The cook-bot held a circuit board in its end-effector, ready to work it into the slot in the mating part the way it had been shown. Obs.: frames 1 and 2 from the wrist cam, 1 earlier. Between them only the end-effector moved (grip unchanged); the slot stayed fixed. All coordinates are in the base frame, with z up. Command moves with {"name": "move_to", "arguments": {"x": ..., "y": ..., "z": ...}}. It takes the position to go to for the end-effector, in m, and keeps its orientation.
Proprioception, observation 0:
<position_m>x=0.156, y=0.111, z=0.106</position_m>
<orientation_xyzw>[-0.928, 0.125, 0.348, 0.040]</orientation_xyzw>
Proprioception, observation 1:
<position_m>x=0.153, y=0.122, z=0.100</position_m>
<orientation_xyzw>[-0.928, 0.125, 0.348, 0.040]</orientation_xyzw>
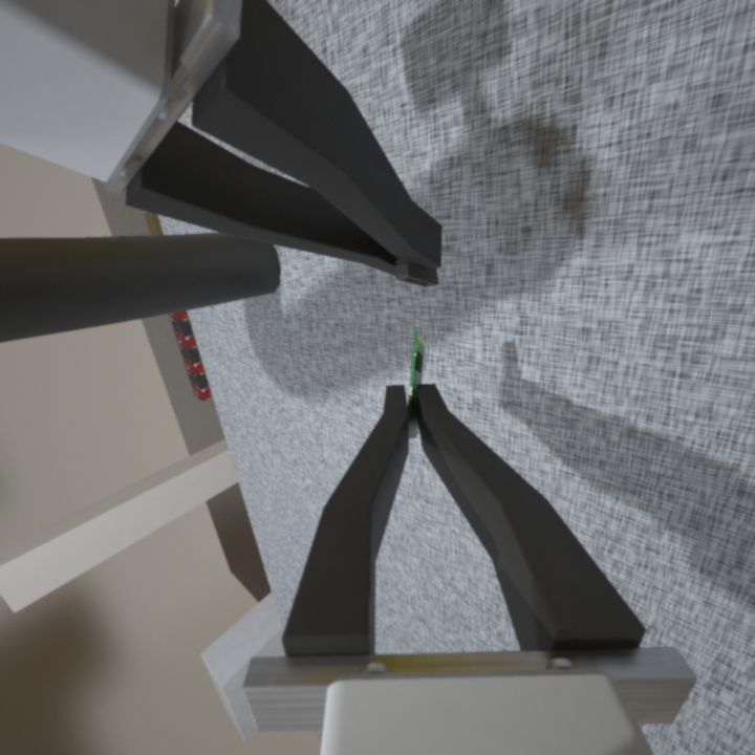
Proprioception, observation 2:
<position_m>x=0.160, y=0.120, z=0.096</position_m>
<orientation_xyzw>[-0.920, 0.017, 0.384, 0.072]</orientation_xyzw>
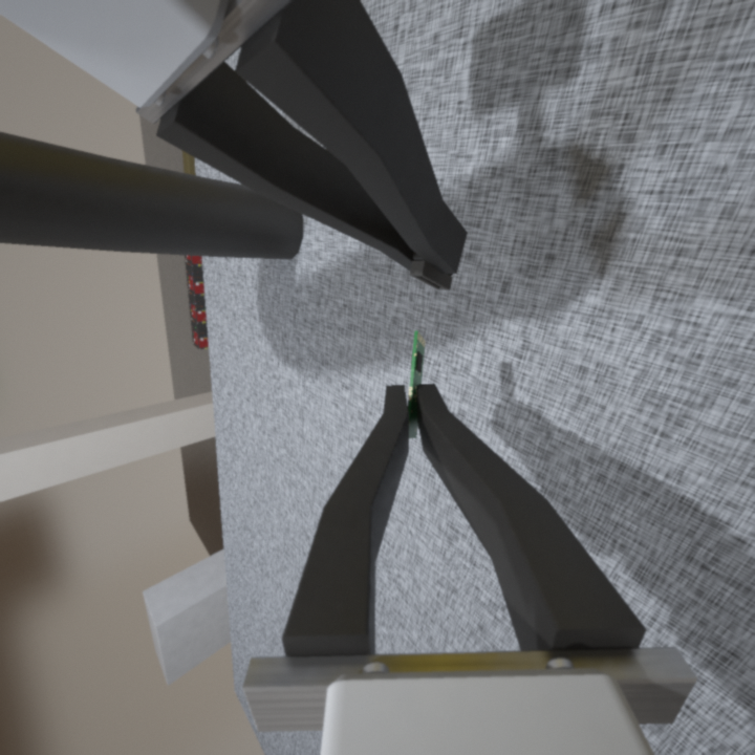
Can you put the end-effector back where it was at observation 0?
{"name": "move_to", "arguments": {"x": 0.156, "y": 0.111, "z": 0.106}}
